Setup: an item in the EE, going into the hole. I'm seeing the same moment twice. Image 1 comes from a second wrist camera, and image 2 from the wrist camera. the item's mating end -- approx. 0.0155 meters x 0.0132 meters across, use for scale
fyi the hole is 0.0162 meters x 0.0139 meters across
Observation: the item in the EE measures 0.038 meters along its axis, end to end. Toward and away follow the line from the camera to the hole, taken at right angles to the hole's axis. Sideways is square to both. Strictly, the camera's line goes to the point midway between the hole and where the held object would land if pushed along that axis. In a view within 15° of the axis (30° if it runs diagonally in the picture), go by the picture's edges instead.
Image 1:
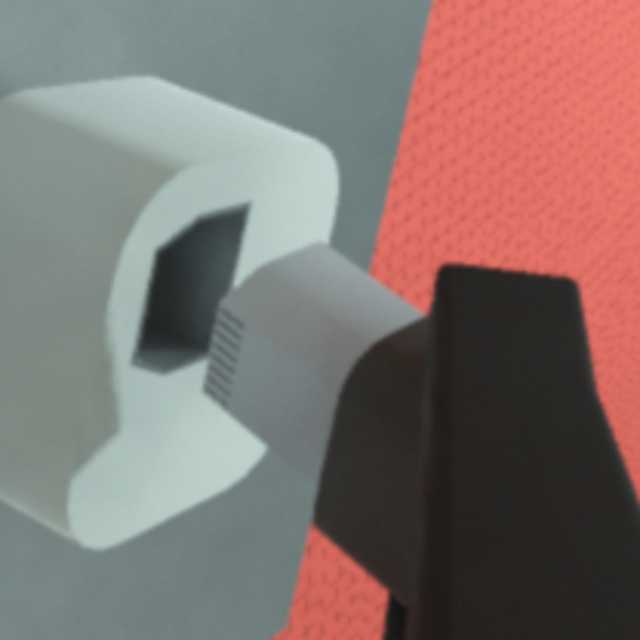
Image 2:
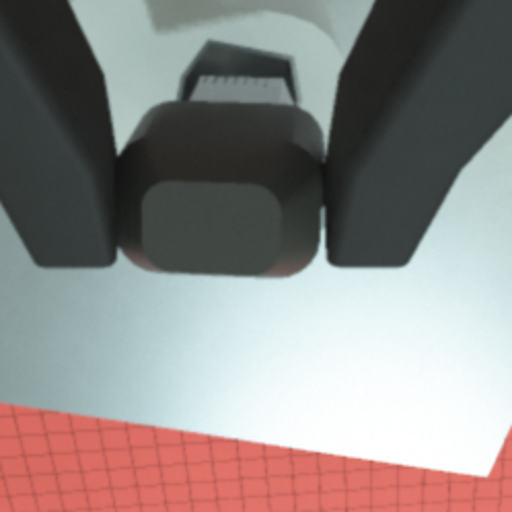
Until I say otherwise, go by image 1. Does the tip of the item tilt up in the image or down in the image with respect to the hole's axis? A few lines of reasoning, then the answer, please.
Tip at (258, 323)
20 mm back along its center line: (401, 433)
If it were straight, that would be at (425, 399)
The difference has a component of 41.0 px down in the image
At about 11.0 px/mm, that's 41.0 / 11.0 = 3.7 mm
Its rear end leans asin(3.7 / 20) = 11° that way, so its tip points up in the image
Answer: Up
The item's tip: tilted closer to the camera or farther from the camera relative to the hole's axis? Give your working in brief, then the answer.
If it were straight, the item would be seen about 61° from end-on
It's seen about 58° from end-on
Its rear end leans 61 - 58 = 3° closer to the camera, so its tip points farther from the camera
Answer: Farther
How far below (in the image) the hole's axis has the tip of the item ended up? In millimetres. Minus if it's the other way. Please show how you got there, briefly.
Tip at (258, 323), hole at (190, 292)
Gap along the axis ≈ 8.8 mm
Pushed straight in, it lands at (191, 291)
Its miss has a component of 0.8 px up in the image
Scale that way ≈ 10.04 px/mm
Offset = 0.8 / 10.04 = 0.1 mm
Answer: -0.1
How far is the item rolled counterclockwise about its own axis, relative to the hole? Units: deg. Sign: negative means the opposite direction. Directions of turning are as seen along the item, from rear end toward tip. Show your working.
Across its tip, its midline runs from (245, 385) to (271, 258)
Matched to the hole, that would run from (234, 389) to (283, 255)
So it's rolled about 12° counterclockwise
Answer: 12
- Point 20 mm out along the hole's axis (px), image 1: (349, 365)
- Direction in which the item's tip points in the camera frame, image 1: [-0.74, -0.39, 0.54]
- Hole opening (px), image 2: (239, 98)
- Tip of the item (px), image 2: (241, 125)
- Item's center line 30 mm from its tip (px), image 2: (219, 201)
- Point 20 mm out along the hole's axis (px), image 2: (243, 163)
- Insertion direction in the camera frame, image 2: [-0.01, -0.55, 0.83]
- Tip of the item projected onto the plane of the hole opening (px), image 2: (239, 98)
